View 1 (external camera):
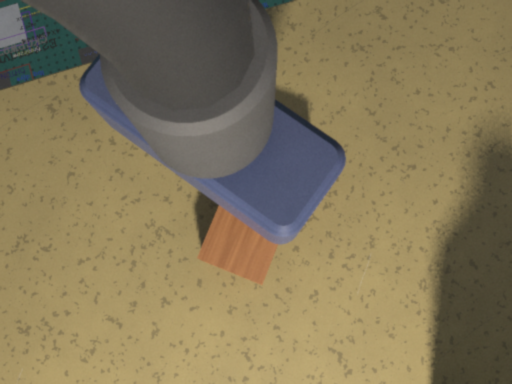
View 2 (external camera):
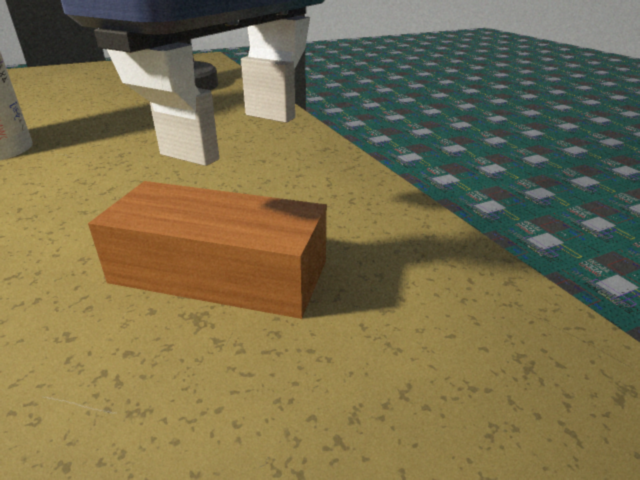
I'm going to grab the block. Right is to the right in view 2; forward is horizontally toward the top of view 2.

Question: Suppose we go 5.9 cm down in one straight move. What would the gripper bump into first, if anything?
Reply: The block
